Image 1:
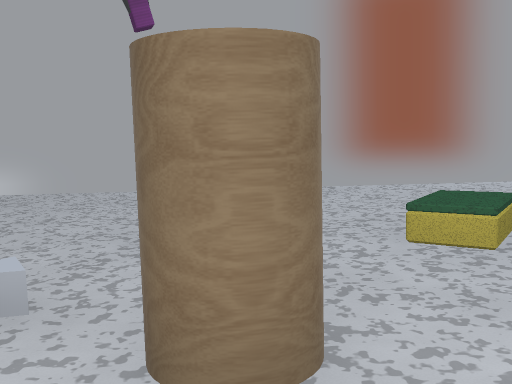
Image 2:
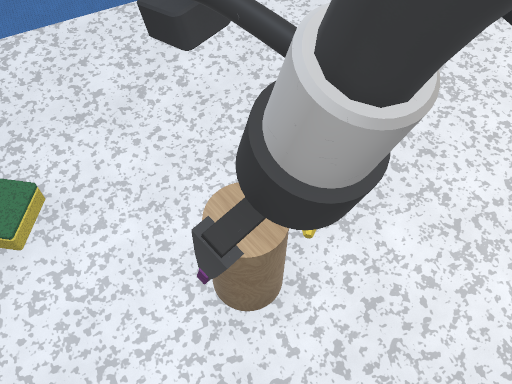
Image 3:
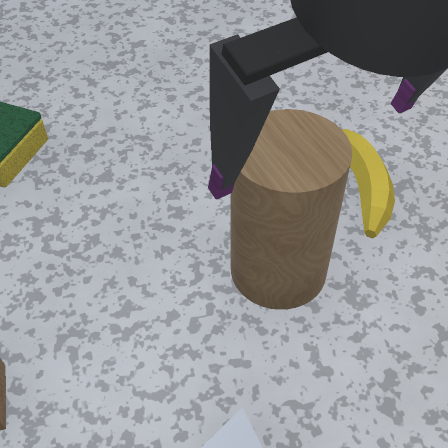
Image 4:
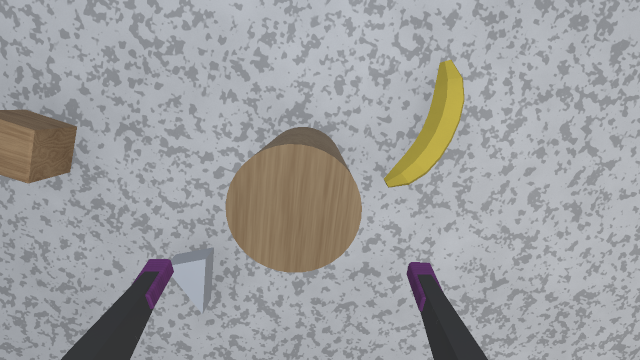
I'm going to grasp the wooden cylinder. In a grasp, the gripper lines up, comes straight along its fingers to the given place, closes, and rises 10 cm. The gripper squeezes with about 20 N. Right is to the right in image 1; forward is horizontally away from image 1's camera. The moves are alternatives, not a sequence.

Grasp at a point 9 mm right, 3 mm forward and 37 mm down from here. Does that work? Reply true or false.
true

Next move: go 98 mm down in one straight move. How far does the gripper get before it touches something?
All the way

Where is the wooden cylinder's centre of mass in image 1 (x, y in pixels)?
(230, 205)
